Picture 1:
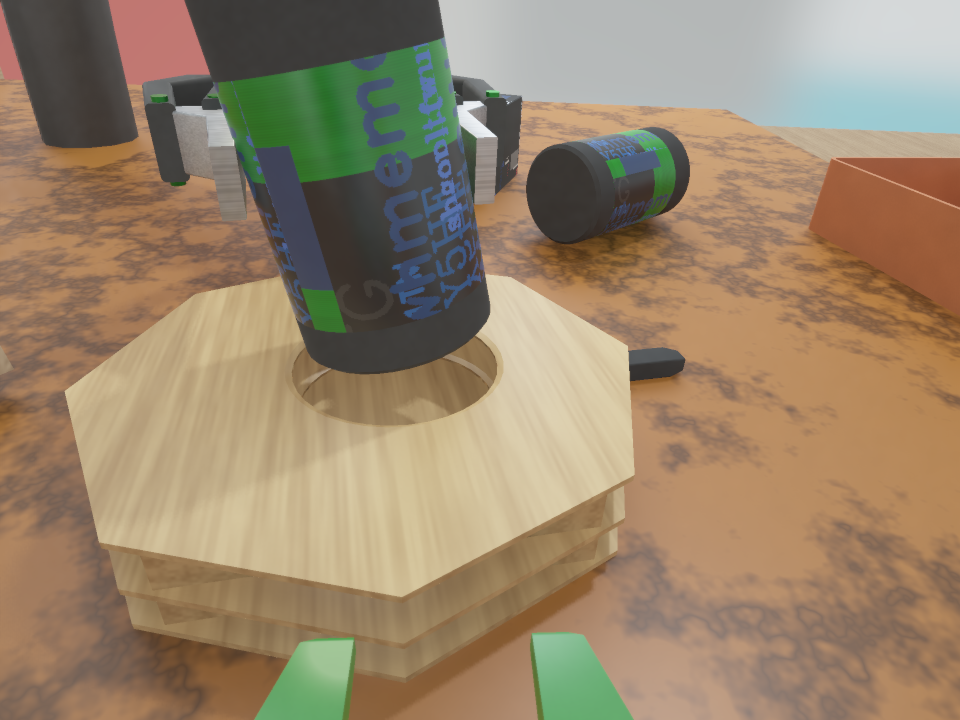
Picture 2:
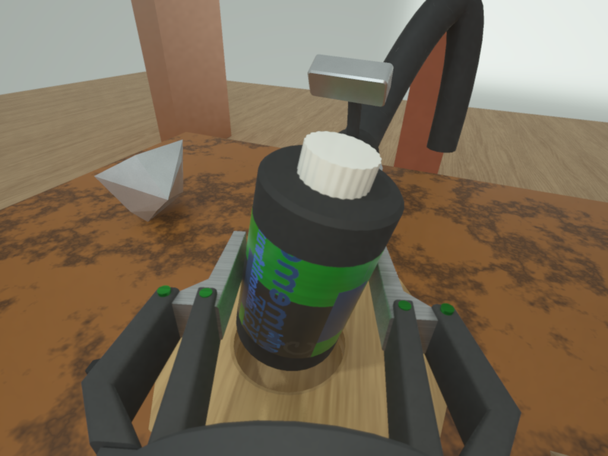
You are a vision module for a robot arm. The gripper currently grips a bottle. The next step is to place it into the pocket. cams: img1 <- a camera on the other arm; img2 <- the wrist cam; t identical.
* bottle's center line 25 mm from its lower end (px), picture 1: [380, 252]
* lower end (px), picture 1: [400, 327]
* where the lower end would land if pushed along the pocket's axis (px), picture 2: [287, 336]
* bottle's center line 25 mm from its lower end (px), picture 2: [296, 294]
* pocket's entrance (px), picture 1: [396, 361]
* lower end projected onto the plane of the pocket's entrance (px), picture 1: [401, 360]
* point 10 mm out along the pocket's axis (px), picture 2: [290, 325]
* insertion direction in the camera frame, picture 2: [-0.04, 0.83, 0.55]
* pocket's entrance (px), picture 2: [290, 337]
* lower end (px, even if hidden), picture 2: [287, 323]
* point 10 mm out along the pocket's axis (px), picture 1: [395, 333]
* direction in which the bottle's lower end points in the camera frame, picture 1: [0.16, 0.85, 0.50]
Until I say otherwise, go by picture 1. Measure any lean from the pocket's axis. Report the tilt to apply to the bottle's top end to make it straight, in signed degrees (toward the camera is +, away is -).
+2°
